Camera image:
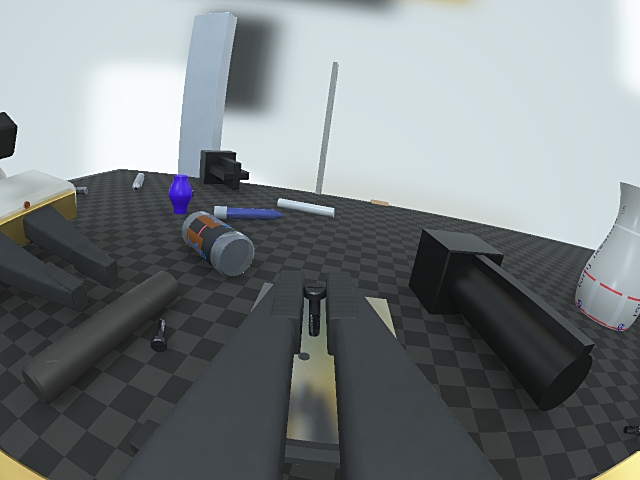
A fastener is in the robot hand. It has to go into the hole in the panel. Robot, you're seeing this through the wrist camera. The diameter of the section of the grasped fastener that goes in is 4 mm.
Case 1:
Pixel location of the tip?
(314, 333)
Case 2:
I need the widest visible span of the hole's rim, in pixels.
12
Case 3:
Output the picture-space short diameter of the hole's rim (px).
8
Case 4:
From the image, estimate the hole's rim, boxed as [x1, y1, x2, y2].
[297, 352, 310, 360]
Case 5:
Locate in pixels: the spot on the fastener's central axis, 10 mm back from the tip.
(314, 310)
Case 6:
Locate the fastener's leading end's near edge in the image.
(313, 337)
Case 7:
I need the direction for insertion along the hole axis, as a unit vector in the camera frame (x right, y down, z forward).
[-0.13, 0.93, 0.33]
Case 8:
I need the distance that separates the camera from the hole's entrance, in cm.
12.2 cm
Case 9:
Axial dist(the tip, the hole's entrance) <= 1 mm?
no
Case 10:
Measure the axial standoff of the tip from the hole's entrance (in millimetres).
13.2
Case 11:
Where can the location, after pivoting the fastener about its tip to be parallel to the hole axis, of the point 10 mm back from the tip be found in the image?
(317, 310)
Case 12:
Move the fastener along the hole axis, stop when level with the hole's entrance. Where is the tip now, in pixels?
(310, 361)
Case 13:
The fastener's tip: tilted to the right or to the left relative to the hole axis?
right
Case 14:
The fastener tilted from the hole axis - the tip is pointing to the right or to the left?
right
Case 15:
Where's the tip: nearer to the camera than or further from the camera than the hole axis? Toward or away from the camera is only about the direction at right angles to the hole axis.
nearer
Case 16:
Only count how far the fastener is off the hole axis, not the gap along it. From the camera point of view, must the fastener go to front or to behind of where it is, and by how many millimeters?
To behind, 2.4 mm
